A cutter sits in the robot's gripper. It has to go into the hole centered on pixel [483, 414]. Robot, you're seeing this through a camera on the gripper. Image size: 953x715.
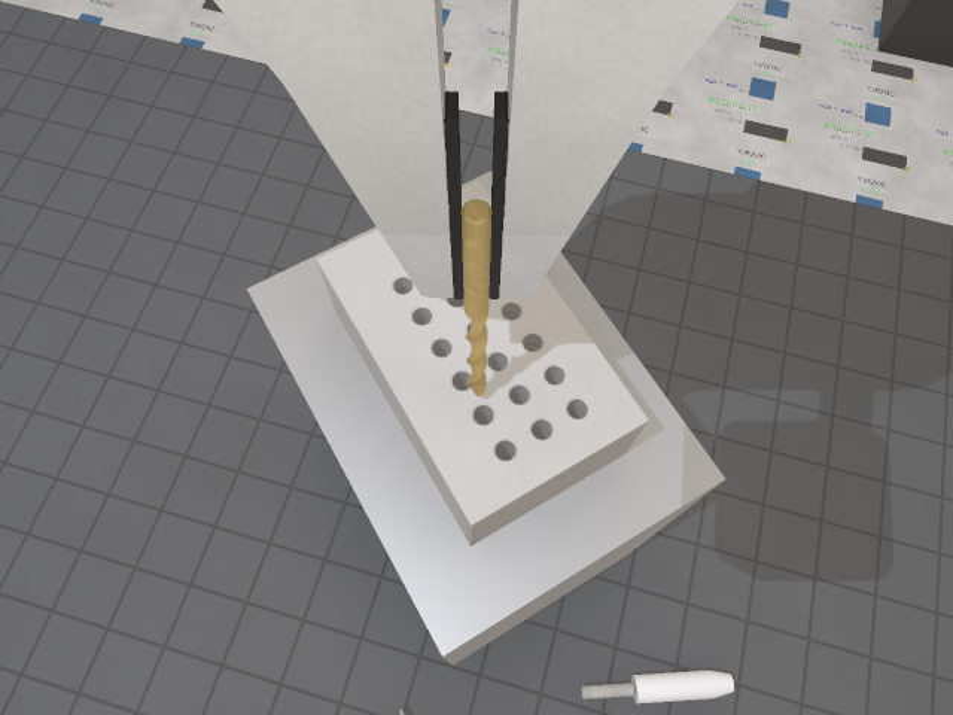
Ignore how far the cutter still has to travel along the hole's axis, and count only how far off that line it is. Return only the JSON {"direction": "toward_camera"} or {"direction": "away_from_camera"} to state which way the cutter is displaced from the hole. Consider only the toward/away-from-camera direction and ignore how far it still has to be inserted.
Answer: {"direction": "away_from_camera"}
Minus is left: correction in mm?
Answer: 1.6 mm
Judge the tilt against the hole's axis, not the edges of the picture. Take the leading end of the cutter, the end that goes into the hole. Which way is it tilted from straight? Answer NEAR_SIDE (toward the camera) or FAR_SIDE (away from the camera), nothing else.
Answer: NEAR_SIDE
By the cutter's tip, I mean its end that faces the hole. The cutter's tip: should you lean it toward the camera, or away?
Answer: away
